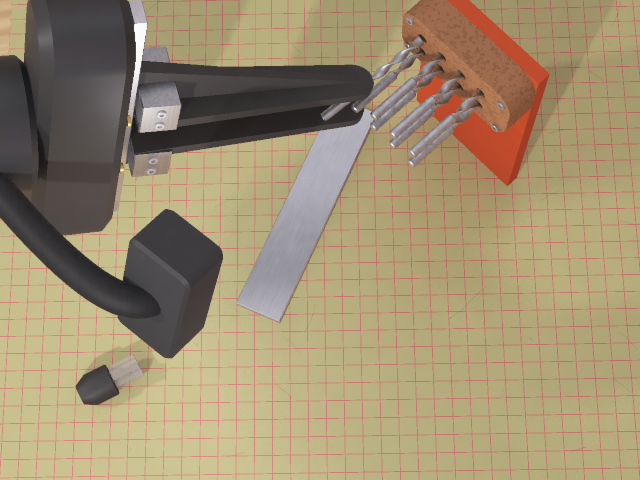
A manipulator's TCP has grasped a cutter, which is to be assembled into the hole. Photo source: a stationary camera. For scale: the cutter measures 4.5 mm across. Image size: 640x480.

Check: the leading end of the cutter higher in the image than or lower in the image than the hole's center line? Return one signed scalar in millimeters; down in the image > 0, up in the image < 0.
0.0

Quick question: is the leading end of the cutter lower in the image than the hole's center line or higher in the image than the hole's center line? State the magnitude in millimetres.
0.0 mm

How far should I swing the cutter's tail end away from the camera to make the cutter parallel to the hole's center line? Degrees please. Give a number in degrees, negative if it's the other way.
-13

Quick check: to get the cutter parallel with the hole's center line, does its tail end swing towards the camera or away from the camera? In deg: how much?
Towards, 13 deg

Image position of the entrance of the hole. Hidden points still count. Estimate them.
[422, 39]

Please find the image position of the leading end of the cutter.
[421, 40]

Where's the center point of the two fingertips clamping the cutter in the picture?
[366, 94]

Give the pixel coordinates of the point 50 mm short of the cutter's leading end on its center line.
[336, 107]

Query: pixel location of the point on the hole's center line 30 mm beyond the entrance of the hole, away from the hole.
[375, 80]

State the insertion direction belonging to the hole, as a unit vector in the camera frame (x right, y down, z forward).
[0.73, -0.65, 0.20]

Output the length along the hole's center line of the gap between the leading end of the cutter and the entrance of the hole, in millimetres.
0.7 mm

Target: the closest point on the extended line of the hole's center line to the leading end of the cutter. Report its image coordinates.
[421, 40]

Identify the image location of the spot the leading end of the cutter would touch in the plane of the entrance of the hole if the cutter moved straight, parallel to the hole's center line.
[422, 39]
